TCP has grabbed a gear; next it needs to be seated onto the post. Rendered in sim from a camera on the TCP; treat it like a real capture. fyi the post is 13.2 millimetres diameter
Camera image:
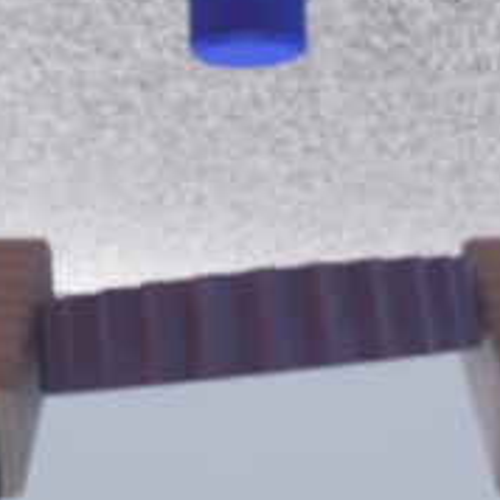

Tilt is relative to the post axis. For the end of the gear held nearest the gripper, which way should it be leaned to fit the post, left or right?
left
